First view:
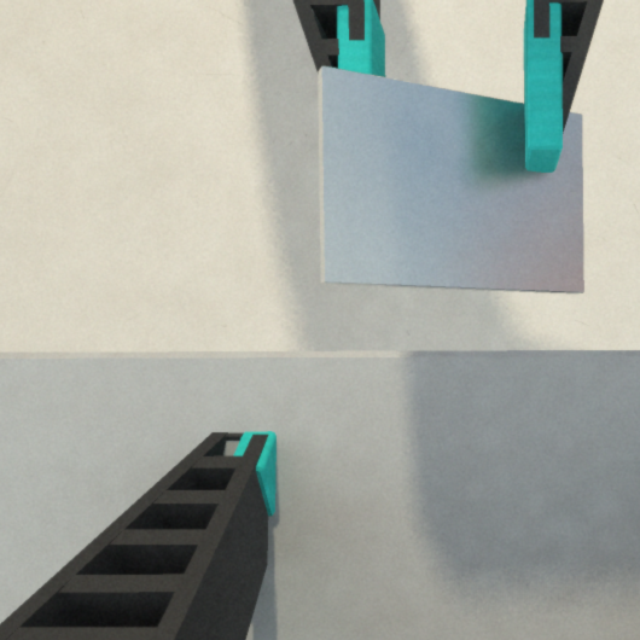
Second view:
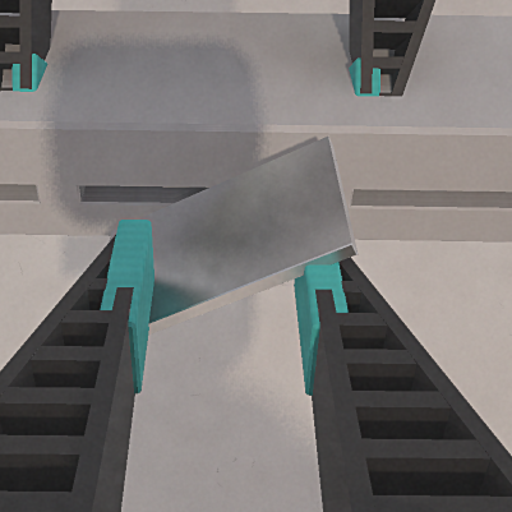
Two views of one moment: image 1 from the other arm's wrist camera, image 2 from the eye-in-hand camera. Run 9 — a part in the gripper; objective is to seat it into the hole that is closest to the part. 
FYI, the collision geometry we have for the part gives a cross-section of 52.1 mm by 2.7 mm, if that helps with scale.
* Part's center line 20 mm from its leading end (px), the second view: (216, 247)
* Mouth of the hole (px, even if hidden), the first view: (495, 358)
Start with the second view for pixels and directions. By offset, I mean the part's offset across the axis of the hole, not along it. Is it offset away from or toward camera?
Toward
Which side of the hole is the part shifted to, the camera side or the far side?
The camera side, 12 mm.
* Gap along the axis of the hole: 12 mm
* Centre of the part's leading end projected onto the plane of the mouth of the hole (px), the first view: (463, 353)
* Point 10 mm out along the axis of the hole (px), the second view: (192, 224)
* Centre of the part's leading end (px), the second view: (218, 189)
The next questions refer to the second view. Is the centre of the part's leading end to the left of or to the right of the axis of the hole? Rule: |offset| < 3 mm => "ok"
Right
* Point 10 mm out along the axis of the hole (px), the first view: (495, 309)
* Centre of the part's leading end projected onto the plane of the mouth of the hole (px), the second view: (219, 156)
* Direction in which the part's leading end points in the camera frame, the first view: [0.01, 1.00, 0.01]
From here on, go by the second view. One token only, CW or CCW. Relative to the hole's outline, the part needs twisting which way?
CW
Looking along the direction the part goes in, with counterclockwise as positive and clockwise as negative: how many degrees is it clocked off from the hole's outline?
28.1°
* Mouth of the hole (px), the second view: (194, 196)
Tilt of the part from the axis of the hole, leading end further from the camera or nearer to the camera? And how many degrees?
4.6° further
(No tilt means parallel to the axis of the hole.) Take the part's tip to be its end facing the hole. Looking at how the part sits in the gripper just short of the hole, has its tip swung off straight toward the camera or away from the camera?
Its tip has swung 4.6° away from the camera.
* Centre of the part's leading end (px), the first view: (463, 289)
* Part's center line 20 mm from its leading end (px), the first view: (462, 180)
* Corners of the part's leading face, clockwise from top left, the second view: (111, 230), (328, 135), (333, 145), (118, 238)
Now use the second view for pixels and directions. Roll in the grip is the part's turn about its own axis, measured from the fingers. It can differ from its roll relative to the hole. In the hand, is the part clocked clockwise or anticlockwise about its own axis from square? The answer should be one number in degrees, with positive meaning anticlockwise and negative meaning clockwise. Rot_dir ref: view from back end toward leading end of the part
28.1
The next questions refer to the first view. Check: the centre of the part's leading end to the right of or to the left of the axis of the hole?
Left
